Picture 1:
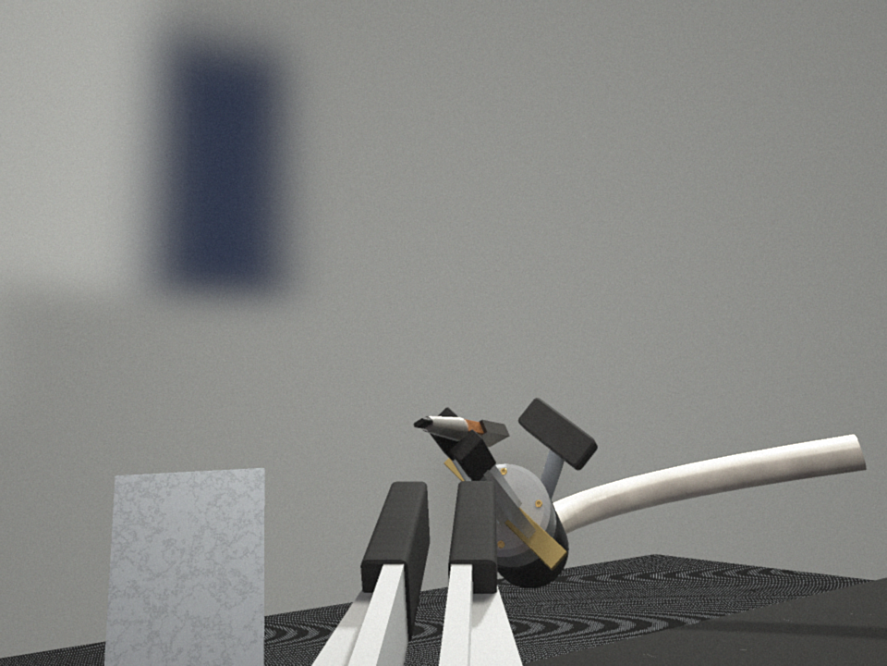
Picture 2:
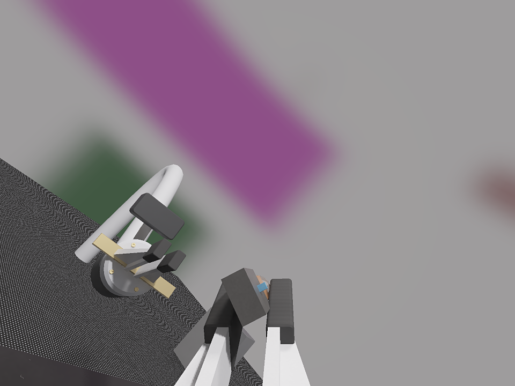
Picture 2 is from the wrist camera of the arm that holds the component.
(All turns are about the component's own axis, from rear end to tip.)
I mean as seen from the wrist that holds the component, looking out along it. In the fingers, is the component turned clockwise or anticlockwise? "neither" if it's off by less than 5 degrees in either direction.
anticlockwise

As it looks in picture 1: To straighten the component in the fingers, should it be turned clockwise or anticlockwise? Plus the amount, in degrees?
anticlockwise, 26 degrees

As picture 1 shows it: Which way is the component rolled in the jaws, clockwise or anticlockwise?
clockwise

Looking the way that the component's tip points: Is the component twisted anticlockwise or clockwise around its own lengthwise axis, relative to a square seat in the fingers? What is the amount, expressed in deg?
anticlockwise, 26 degrees
